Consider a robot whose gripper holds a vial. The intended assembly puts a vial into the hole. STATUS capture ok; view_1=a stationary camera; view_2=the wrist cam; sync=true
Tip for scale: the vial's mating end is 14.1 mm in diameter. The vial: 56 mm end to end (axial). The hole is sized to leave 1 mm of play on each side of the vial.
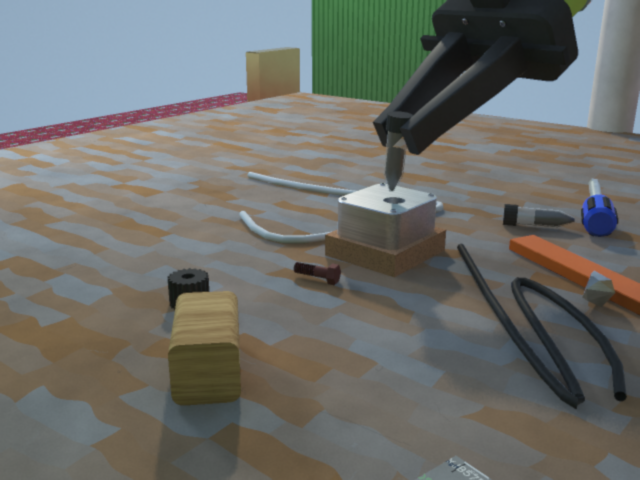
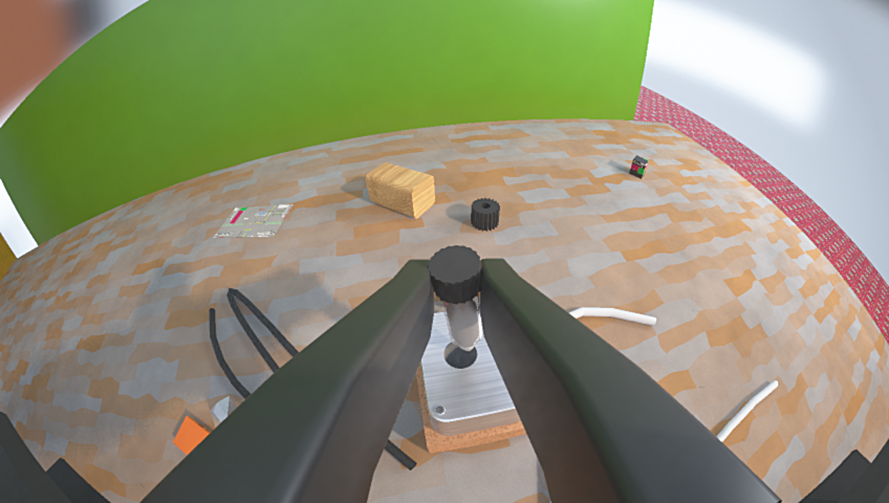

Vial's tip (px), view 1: (391, 191)
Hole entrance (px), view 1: (394, 200)
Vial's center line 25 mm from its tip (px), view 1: (395, 158)
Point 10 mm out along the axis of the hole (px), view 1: (394, 187)
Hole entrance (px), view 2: (460, 353)
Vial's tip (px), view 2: (467, 348)
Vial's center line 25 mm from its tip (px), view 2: (463, 317)
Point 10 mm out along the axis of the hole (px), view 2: (460, 343)
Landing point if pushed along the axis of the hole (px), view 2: (467, 354)
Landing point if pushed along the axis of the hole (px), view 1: (391, 199)
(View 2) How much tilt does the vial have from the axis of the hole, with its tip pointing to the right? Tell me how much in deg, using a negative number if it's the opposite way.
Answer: 6
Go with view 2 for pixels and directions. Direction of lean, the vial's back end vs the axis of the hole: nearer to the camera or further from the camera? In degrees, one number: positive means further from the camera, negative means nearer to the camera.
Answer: 0
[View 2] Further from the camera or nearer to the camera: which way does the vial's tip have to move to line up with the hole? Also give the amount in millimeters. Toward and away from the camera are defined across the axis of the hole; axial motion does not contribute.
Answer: 0.1 mm further
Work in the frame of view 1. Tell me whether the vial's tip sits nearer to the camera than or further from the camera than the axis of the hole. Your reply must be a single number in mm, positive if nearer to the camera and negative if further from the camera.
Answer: -2.6
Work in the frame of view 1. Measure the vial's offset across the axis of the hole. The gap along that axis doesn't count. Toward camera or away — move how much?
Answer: 2.6 mm toward the camera.
